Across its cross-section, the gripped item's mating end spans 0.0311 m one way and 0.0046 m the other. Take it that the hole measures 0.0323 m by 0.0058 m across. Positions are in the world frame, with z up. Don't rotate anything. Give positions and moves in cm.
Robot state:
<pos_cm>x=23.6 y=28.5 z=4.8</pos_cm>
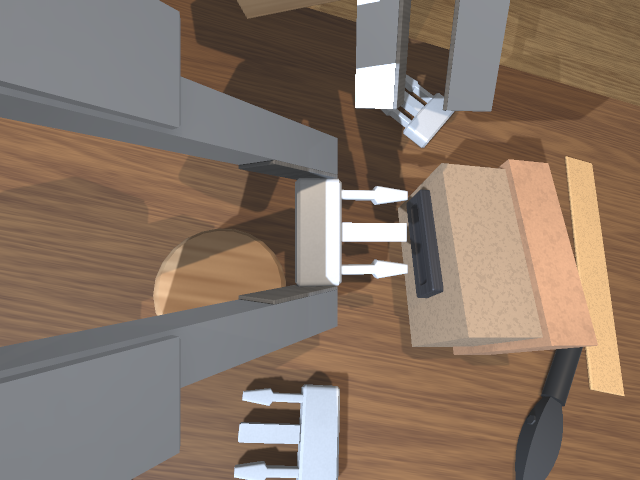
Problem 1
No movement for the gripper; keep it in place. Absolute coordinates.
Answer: x=23.6 y=28.5 z=4.8
